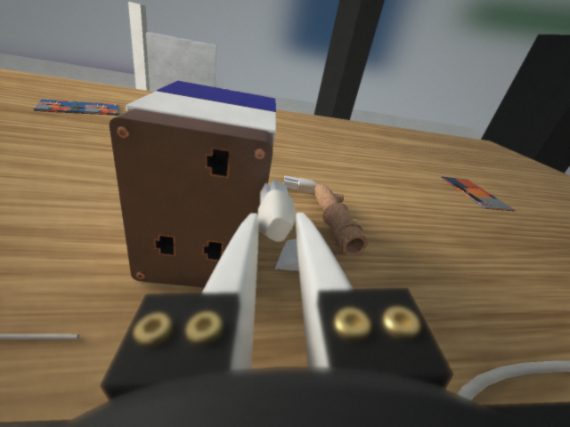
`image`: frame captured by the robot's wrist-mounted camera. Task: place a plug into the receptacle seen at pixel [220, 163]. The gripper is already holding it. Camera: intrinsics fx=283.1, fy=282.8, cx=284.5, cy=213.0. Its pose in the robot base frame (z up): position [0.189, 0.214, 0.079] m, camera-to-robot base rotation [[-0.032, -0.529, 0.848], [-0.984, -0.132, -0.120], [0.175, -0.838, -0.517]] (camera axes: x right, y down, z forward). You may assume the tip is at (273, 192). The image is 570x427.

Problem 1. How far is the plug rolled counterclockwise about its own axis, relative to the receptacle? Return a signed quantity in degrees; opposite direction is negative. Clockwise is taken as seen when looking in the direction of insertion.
-20

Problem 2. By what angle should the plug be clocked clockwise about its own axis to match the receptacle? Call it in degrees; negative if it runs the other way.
-20

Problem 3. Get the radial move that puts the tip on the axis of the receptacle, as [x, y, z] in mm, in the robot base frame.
[0.0, 24.8, 10.1]

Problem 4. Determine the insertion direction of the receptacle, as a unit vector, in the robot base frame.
[1.00, 0.00, 0.00]

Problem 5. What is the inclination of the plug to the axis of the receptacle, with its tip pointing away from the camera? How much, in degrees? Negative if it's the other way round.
+6

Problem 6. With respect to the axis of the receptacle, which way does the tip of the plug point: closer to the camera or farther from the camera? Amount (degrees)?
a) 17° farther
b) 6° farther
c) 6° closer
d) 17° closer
b

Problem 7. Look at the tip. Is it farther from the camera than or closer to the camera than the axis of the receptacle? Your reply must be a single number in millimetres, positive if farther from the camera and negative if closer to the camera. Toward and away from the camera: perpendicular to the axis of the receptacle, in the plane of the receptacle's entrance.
+9

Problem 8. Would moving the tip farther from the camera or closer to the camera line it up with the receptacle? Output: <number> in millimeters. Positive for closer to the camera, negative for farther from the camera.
+9

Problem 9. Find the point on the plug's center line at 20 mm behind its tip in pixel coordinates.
(276, 211)

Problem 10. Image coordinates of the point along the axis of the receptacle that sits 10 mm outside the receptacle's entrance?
(216, 172)

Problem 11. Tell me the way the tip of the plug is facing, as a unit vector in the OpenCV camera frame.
[-0.09, -0.44, 0.89]

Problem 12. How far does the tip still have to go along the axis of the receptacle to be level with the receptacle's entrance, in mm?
1 mm

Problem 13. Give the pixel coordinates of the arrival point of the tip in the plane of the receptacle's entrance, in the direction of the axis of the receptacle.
(273, 192)

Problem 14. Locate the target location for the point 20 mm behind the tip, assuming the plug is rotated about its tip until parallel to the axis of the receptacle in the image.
(273, 216)
